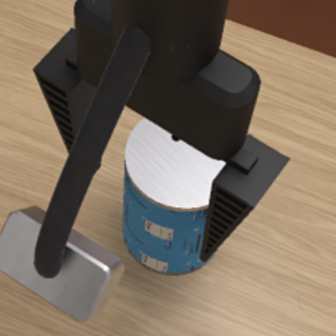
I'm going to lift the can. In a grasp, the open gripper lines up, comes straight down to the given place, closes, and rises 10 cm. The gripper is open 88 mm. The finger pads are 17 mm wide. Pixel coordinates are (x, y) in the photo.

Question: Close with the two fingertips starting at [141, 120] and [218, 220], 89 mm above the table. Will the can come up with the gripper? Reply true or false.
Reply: true
